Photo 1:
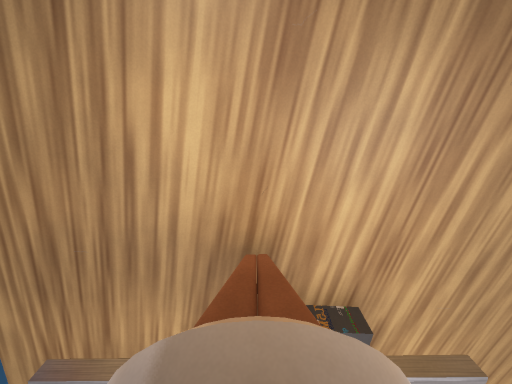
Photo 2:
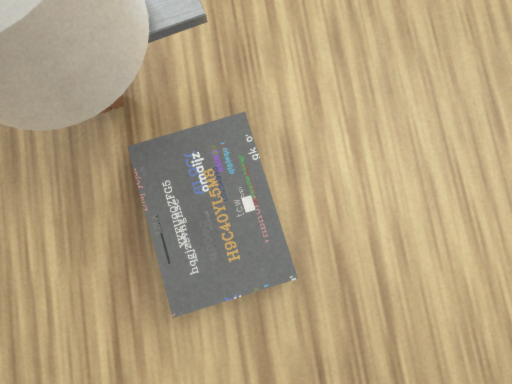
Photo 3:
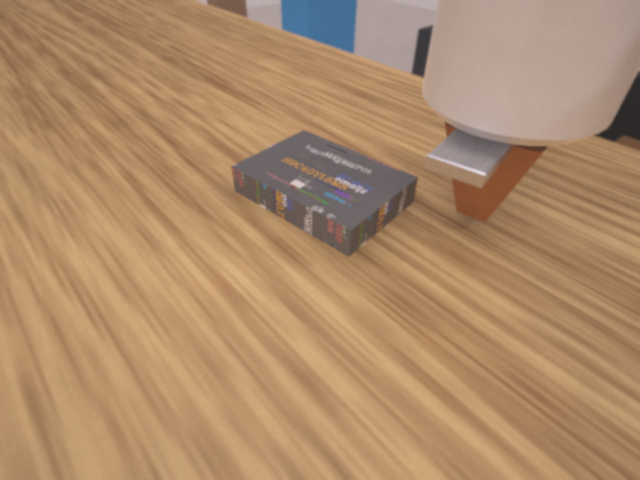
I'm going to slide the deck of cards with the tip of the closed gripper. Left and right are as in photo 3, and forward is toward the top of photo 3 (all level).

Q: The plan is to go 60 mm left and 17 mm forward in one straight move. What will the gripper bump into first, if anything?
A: The deck of cards
